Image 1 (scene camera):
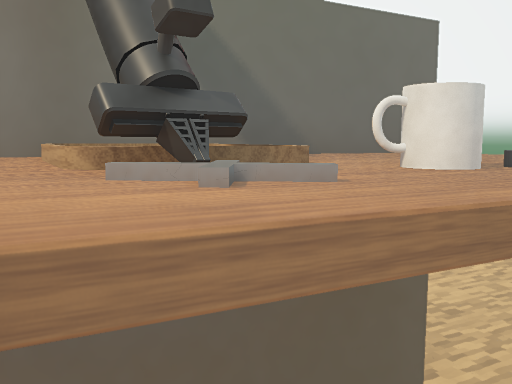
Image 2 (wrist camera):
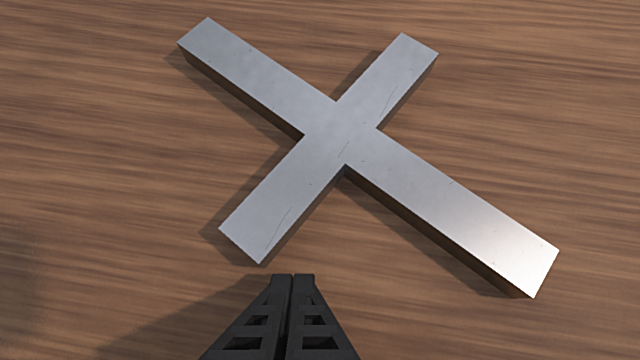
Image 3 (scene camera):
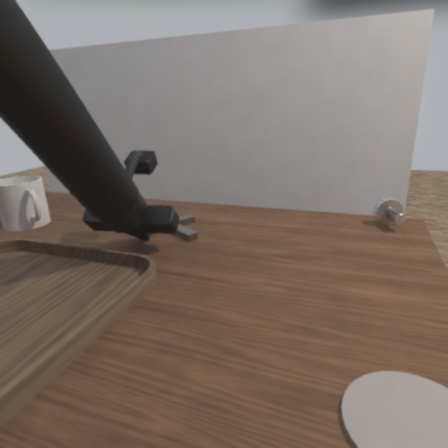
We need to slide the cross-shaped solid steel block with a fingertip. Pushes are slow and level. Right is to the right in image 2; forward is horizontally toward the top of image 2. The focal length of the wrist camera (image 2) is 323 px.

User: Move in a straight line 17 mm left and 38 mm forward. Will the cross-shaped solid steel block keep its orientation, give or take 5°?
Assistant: No

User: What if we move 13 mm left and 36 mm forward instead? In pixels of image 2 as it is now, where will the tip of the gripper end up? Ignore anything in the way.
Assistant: [262, 191]

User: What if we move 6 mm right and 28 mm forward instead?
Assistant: [312, 212]

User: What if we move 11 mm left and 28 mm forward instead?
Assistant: [267, 210]
